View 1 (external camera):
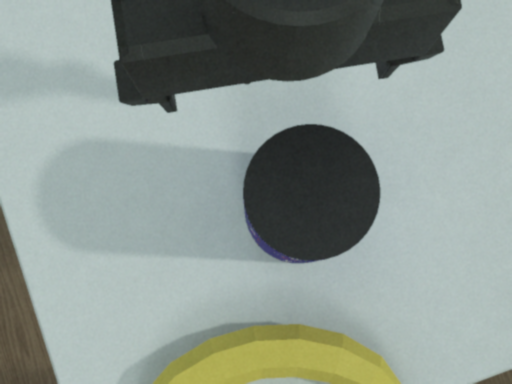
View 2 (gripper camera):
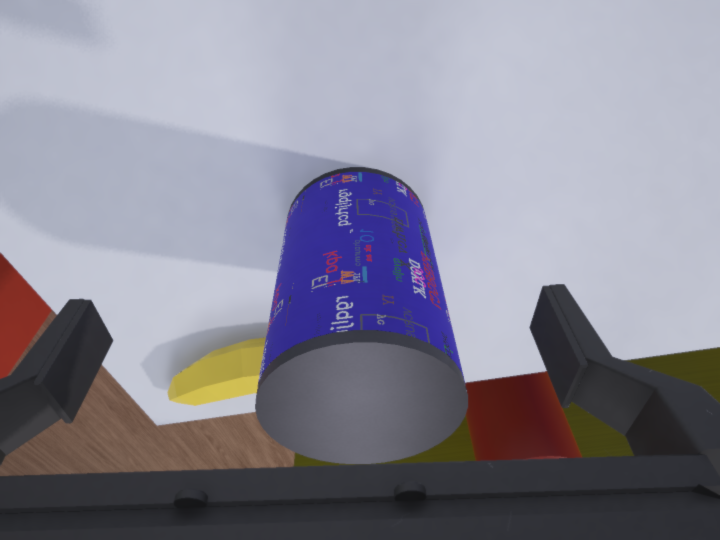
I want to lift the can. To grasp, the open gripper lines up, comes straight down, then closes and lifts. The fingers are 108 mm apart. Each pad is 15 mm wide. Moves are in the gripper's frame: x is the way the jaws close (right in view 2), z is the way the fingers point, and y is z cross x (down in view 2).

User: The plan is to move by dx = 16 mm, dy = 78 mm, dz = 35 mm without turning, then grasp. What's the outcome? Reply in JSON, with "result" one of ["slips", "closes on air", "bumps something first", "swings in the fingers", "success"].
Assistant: {"result": "success"}
